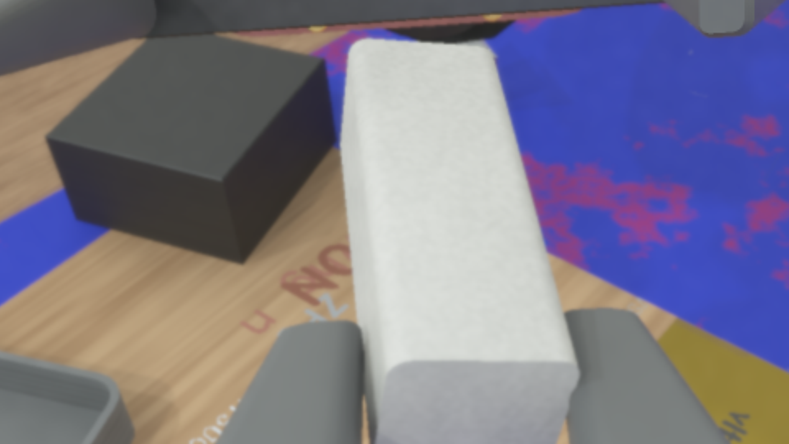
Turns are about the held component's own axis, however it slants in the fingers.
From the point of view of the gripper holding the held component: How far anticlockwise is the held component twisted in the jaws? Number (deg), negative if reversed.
-11
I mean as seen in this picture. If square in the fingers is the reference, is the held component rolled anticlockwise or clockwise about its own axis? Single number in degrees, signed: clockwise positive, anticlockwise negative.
+11
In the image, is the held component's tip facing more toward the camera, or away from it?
Away
